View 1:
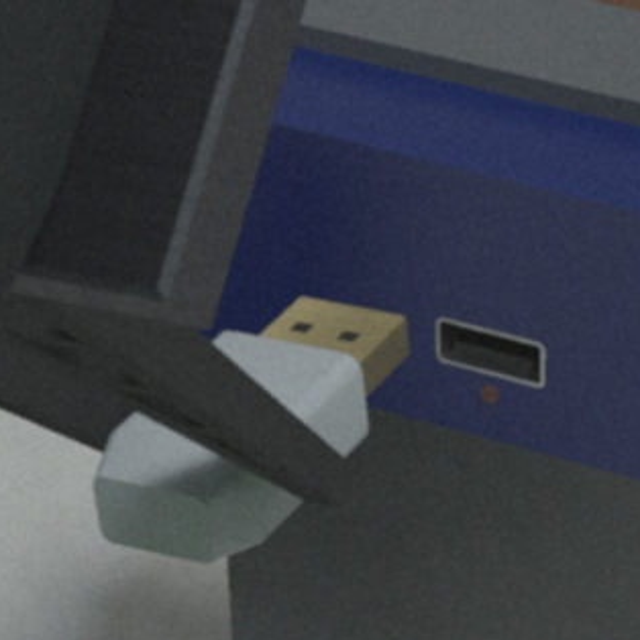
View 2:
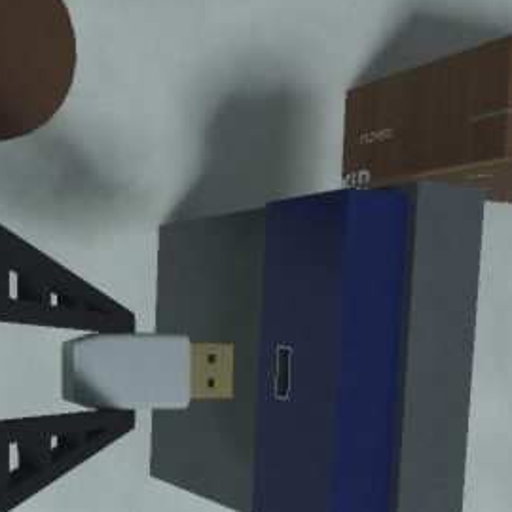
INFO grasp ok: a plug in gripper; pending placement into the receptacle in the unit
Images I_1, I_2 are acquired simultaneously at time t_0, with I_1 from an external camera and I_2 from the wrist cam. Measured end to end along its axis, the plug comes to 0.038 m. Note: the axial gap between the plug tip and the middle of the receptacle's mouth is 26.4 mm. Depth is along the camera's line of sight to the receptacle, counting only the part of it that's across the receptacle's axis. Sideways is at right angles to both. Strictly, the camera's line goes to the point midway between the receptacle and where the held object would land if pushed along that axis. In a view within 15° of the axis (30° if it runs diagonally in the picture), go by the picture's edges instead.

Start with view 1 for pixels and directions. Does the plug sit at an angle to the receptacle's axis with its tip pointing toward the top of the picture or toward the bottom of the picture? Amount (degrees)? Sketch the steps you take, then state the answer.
Tip at (355, 324)
30 mm back along its center line: (199, 475)
If it were straight, that would be at (197, 470)
The difference has a component of 4.9 px toward the bottom of the picture
At about 10.89 px/mm, that's 4.9 / 10.89 = 0.4 mm
Its tail end leans asin(0.4 / 30) = 1° that way, so its tip points toward the top of the picture
Answer: 1° up
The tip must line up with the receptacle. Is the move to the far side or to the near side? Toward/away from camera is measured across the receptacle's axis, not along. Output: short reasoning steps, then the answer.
View 1: tip at (355, 324), receptacle at (490, 352)
View 2: tip at (228, 370), receptacle at (283, 372)
Let g be the gap along the axis, d the offset away from view 1's camera, and s the offset downward in view 1
s ≈ -11.7 mm
In view 1 it looks 7.6 mm out along the axis: 0.64 g + 0.76 d + 0.02 s = 7.6
In view 2 it looks -0.3 mm across the axis (down is positive): -0.68 d + 0.73 s = -0.3
Solving: g = 26.6 mm, d = -12.1 mm
Answer: Far side
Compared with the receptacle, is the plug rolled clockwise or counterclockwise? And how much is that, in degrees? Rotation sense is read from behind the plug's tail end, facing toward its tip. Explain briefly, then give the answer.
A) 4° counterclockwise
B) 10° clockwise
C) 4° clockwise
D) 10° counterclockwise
Across its tip, its midline runs from (302, 314) to (408, 335)
Matched to the receptacle, that would run from (302, 311) to (409, 338)
So it's rolled about 4° counterclockwise
Answer: A
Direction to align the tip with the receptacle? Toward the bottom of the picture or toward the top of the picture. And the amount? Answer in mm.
11.7 mm down
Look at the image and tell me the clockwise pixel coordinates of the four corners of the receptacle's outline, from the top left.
(439, 319), (541, 346), (541, 384), (440, 358)
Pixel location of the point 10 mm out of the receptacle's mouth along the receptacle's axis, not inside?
(447, 395)
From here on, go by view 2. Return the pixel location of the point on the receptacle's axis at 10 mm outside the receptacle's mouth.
(249, 372)
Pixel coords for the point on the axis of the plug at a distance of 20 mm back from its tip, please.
(147, 370)
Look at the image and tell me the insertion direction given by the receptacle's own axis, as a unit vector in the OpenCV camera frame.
[0.91, -0.01, 0.41]
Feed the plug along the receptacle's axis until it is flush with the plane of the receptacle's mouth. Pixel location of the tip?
(324, 371)
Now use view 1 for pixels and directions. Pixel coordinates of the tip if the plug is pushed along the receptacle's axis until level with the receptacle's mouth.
(477, 212)
